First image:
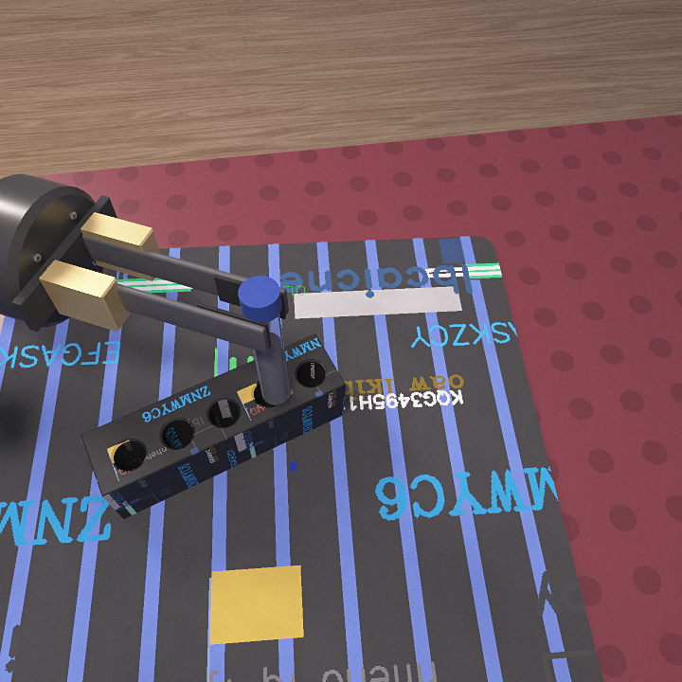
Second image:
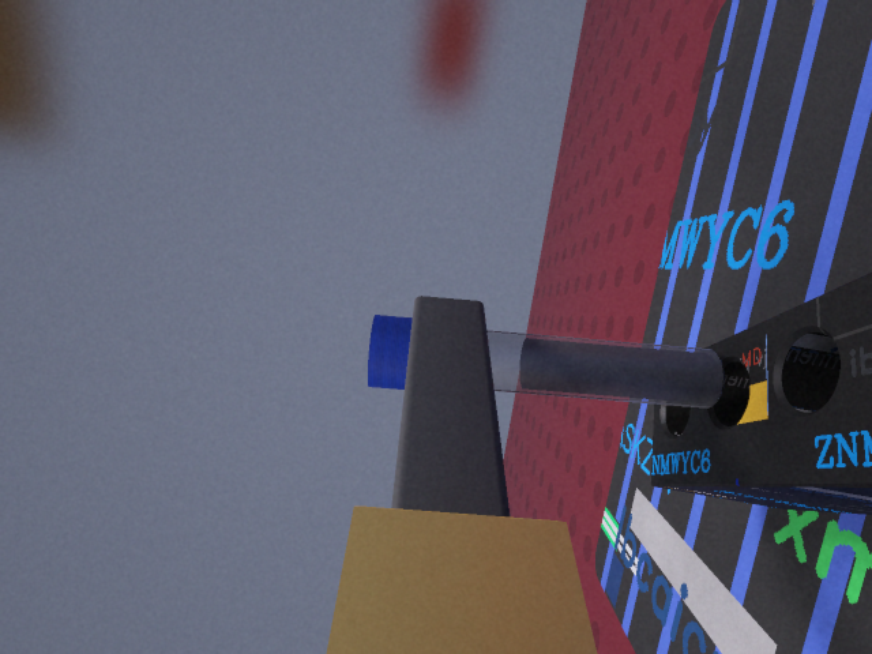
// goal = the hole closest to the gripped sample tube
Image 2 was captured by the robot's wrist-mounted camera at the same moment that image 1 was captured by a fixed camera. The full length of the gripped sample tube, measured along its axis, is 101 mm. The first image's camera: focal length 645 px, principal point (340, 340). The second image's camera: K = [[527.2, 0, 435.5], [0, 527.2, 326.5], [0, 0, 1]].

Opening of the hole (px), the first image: (268, 392)
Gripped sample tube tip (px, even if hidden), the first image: (276, 393)
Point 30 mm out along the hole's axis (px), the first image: (265, 370)
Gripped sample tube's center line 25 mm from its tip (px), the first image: (272, 372)
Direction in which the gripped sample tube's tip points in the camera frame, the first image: [0.01, 0.58, 0.81]
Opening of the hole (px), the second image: (726, 392)
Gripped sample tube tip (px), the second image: (709, 378)
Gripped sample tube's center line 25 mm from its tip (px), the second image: (627, 371)
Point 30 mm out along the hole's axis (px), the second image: (625, 374)
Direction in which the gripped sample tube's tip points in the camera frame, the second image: [1.00, 0.08, 0.03]
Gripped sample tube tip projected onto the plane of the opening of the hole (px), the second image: (719, 380)
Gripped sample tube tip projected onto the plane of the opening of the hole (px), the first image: (276, 395)

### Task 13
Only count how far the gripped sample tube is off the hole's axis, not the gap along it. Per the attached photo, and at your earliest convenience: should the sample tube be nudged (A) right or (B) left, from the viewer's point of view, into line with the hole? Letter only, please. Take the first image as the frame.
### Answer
B

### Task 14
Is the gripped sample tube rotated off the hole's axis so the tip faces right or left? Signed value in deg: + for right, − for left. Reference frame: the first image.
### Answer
1

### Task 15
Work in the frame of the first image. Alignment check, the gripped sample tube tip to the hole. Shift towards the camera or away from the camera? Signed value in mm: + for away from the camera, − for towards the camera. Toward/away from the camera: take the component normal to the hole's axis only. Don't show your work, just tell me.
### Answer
3.1

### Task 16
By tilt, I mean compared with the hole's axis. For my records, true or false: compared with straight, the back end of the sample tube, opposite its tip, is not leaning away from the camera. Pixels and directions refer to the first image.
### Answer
False

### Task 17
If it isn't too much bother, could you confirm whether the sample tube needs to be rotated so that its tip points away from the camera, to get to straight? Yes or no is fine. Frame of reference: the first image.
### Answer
Yes
